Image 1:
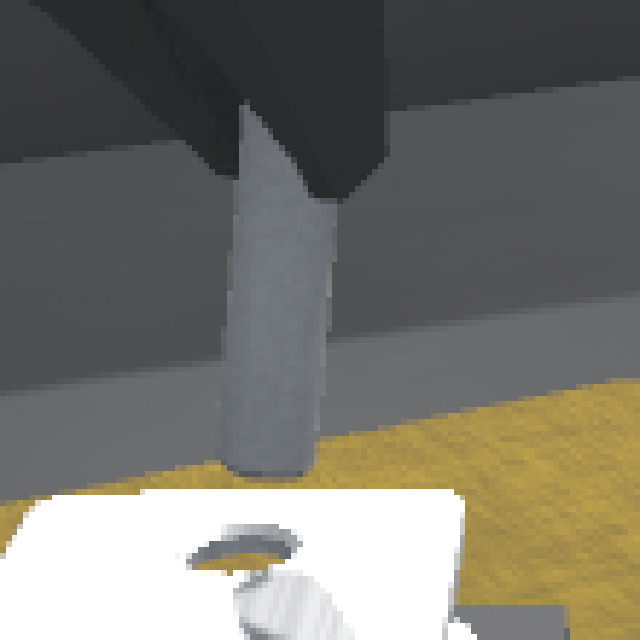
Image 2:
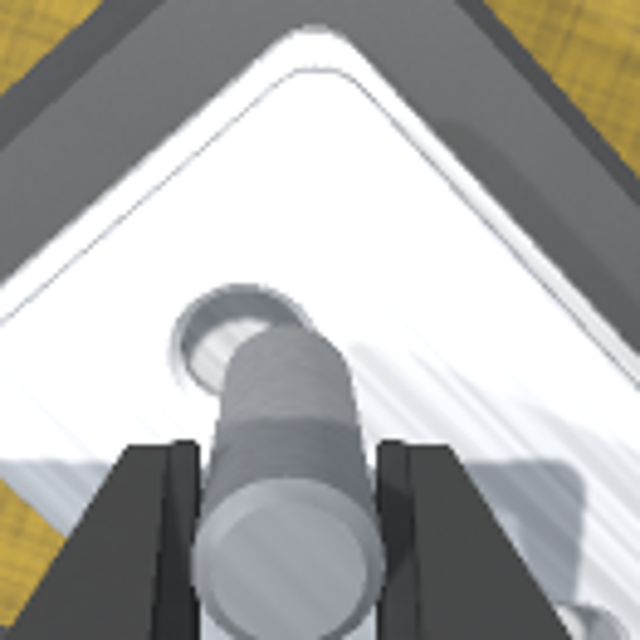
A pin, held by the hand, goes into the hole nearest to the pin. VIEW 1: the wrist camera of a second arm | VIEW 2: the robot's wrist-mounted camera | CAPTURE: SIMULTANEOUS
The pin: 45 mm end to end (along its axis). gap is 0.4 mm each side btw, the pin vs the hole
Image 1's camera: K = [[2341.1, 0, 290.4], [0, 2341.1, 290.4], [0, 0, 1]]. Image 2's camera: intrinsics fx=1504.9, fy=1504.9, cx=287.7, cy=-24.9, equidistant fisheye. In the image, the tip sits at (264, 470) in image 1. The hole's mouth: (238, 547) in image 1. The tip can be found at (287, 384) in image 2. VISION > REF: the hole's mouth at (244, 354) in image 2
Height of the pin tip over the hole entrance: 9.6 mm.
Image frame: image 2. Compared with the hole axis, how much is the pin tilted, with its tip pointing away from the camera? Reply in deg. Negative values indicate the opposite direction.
11.7
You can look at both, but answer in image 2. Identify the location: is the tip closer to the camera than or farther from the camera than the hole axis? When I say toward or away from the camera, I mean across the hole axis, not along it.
closer
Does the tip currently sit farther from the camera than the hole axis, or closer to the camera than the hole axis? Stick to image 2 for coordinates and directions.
closer
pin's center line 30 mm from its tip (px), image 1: (287, 193)
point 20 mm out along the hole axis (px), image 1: (223, 375)
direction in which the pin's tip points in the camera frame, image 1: [-0.08, 0.98, 0.17]
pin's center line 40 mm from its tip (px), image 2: (288, 544)
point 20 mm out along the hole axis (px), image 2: (238, 458)
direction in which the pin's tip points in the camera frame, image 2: [0.00, 0.03, 1.00]
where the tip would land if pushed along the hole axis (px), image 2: (287, 339)
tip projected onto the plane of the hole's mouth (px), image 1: (271, 552)
